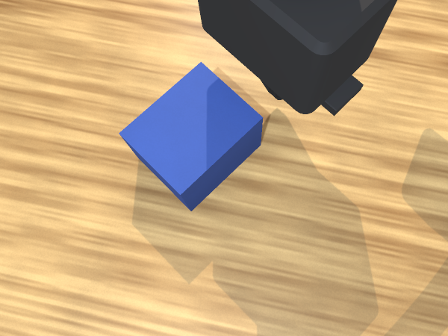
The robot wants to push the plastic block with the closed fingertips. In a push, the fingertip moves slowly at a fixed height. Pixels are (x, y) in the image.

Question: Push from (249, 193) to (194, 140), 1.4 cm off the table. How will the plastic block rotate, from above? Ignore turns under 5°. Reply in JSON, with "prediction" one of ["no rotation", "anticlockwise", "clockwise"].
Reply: {"prediction": "no rotation"}
